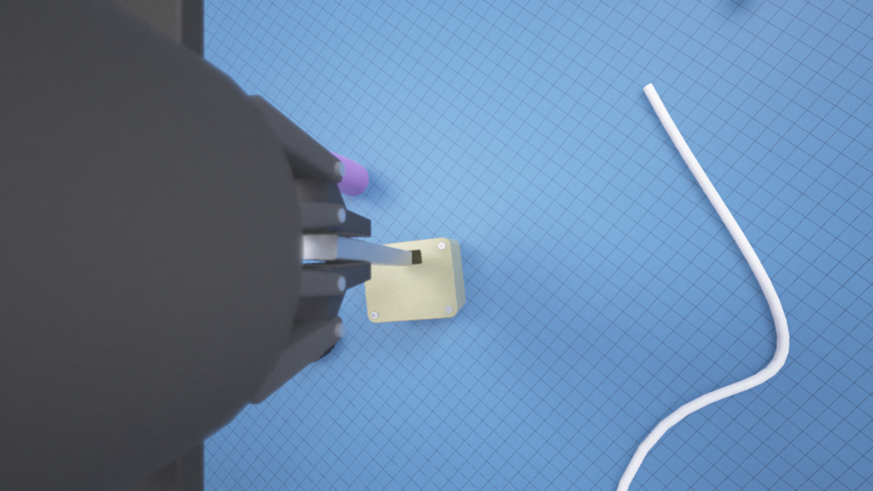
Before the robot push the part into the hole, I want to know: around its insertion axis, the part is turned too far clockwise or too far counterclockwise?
Too far clockwise

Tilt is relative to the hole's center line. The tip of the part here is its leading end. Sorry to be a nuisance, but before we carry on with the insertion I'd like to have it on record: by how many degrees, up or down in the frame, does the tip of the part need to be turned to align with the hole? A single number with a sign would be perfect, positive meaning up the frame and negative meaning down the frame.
+4°

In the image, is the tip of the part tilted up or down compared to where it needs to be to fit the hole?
down
